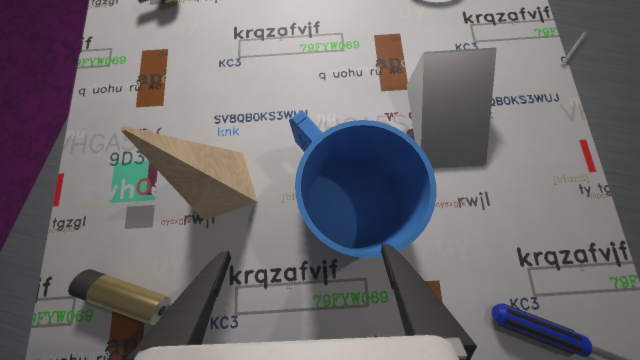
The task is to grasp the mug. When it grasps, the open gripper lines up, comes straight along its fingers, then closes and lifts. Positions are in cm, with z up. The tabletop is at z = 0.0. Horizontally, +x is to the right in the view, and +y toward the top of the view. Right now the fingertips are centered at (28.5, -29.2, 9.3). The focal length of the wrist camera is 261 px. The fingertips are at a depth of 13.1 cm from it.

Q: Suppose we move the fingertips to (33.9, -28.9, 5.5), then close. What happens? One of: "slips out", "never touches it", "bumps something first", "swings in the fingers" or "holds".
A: bumps something first

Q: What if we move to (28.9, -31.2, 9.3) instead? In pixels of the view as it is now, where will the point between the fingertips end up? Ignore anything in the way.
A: (311, 291)

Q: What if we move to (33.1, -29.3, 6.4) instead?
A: (383, 251)
